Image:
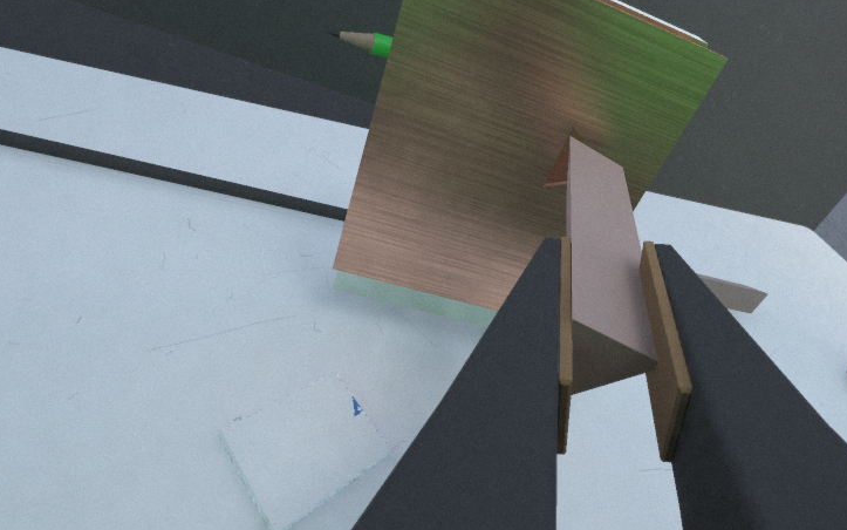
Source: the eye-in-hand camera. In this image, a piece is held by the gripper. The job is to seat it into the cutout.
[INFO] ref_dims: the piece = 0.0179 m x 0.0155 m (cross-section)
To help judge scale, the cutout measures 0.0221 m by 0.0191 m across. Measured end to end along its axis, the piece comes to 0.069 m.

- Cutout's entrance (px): (576, 164)
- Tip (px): (586, 165)
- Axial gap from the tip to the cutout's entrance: 8 mm
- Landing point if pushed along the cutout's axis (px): (582, 153)
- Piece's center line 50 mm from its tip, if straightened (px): (623, 290)
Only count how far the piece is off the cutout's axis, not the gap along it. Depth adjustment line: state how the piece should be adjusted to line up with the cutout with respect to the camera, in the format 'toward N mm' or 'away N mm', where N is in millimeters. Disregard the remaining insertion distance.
away 3 mm
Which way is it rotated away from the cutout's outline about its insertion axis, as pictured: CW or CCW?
CCW
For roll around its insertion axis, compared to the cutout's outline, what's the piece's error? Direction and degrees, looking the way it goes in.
Counterclockwise 21°
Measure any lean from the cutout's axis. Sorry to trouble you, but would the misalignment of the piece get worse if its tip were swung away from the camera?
Yes
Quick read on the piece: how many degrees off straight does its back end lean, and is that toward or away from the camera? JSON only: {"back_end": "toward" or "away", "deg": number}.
{"back_end": "toward", "deg": 4}
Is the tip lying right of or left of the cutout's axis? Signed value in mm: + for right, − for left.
3
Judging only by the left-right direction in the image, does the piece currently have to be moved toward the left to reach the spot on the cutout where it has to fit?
Yes
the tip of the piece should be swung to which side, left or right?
left
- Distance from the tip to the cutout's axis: 4 mm
